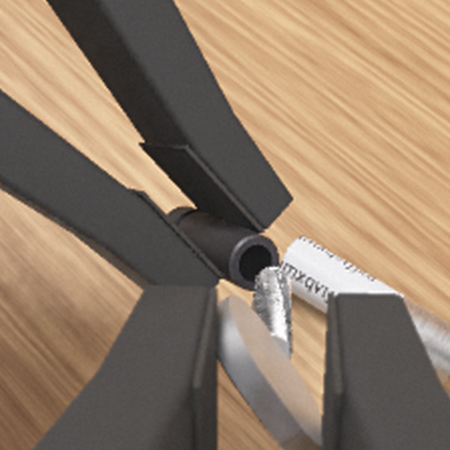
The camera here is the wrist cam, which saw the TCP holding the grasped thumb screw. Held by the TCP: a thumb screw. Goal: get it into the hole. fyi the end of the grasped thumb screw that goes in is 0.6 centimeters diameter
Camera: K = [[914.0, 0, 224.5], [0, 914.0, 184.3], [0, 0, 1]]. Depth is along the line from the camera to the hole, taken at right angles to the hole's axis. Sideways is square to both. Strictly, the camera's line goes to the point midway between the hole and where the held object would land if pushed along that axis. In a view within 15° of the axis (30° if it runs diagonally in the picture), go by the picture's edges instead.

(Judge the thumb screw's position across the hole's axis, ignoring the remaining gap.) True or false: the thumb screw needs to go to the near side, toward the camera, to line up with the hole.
True
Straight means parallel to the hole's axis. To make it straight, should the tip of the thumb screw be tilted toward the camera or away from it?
The tip should be tilted 28° toward the camera.
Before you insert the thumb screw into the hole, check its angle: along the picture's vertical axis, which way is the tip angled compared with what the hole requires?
Up
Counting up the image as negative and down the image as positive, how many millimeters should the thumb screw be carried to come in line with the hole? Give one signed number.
-2 mm
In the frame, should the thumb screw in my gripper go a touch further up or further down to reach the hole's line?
up
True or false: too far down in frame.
True
